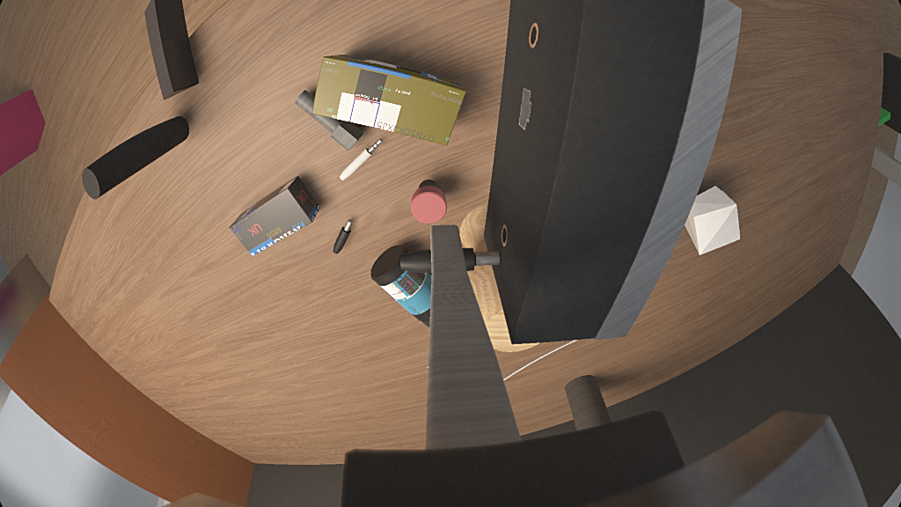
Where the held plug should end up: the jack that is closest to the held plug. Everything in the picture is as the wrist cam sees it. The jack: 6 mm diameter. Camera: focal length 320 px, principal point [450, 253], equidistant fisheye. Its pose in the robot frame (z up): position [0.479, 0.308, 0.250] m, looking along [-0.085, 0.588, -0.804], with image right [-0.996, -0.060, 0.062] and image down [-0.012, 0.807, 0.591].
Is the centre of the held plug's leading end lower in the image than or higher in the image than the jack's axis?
lower
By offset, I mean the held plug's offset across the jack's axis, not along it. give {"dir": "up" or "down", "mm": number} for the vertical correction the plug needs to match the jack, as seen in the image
{"dir": "up", "mm": 9}
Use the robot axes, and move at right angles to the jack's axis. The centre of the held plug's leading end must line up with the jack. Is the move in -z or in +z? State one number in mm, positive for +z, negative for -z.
-1
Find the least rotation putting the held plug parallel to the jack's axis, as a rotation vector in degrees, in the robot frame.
[0, 1, -3]
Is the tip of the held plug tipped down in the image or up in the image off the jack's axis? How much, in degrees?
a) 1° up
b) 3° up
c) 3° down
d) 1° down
b
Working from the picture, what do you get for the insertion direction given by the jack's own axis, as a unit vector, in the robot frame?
[-1.00, 0.00, 0.00]
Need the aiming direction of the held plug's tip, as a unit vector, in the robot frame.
[-1.00, -0.06, -0.01]
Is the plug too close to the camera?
No.
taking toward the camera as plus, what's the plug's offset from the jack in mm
-5 mm
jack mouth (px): [504, 235]
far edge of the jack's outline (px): [502, 235]
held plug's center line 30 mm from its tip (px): [425, 261]
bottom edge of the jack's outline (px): [504, 243]
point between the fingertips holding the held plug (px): [444, 255]
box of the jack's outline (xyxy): [502, 227, 506, 243]
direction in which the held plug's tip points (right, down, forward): [1.00, -0.04, 0.06]
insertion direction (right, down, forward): [1.00, 0.01, 0.08]
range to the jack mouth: 12.4 cm
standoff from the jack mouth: 0 mm
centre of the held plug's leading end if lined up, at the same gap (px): [503, 235]
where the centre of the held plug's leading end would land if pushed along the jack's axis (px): [500, 258]
